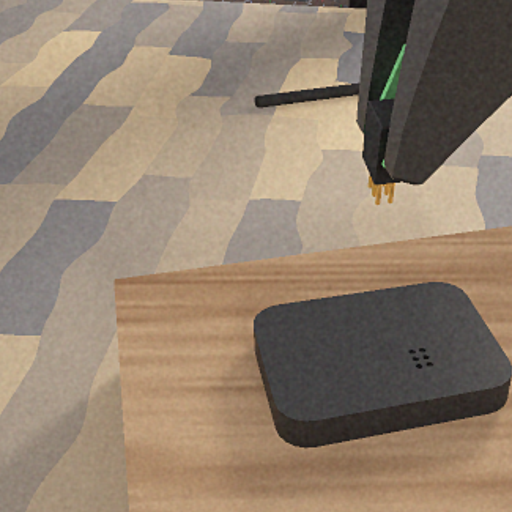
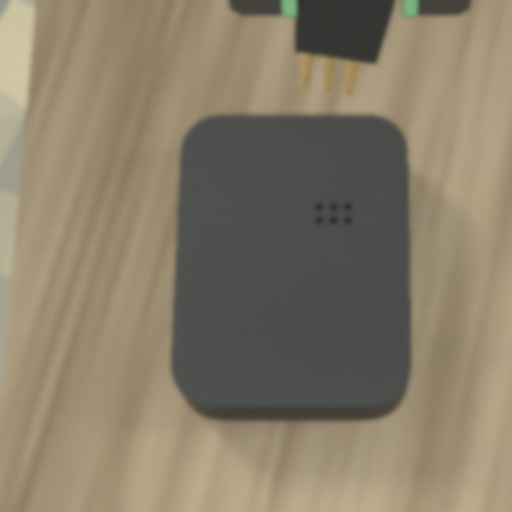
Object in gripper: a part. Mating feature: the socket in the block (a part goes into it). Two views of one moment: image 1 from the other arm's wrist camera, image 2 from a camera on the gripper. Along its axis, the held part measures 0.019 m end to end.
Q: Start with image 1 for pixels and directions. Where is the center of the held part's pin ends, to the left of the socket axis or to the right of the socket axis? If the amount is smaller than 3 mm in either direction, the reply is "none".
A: Left

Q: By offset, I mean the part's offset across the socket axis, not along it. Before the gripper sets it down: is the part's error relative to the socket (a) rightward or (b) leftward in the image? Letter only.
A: b

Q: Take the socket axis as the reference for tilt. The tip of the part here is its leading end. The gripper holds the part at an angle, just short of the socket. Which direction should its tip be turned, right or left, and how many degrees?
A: Right, 3.9 degrees

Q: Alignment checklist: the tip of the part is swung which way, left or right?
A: left

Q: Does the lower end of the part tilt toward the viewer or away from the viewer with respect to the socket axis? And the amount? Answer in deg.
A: Away, 10.6°

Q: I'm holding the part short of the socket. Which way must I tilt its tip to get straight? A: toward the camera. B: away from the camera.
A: A

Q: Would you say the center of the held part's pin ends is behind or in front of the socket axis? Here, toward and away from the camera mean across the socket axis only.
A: In front

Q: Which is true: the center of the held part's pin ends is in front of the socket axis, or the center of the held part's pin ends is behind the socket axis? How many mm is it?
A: In front, 4.4 mm
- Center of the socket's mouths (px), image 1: x=420, y=357
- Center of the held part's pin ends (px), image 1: x=380, y=194
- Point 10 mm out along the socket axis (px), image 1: x=424, y=323
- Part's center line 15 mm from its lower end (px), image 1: x=388, y=132
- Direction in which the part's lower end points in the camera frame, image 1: [-0.08, 0.70, 0.71]
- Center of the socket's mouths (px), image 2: x=333, y=212
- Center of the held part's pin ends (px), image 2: x=326, y=78
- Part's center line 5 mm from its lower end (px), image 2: x=333, y=43
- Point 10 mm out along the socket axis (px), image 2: x=332, y=177
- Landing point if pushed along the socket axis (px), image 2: x=334, y=276
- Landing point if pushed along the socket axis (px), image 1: x=371, y=366

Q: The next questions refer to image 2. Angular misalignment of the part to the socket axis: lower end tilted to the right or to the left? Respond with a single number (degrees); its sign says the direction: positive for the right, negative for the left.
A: -11.3

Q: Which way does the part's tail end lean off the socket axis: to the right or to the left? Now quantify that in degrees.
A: Right, 11.3°
